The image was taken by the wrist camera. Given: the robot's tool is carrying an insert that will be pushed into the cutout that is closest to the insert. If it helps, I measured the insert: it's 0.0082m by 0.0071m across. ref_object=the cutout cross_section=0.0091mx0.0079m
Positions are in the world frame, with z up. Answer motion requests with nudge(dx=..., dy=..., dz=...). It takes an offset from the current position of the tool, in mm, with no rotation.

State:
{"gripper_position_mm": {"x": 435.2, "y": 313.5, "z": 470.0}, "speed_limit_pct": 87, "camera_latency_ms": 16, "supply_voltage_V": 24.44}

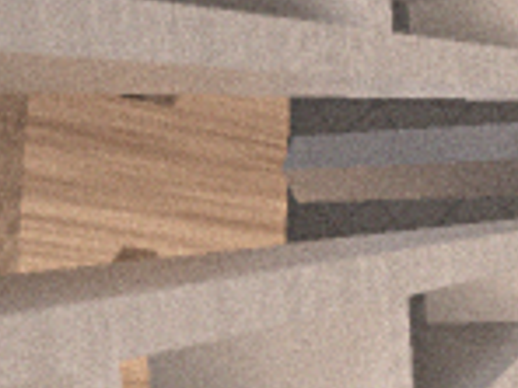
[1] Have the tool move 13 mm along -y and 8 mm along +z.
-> nudge(dx=0.0, dy=-13.0, dz=8.0)
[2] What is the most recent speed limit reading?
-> 87%
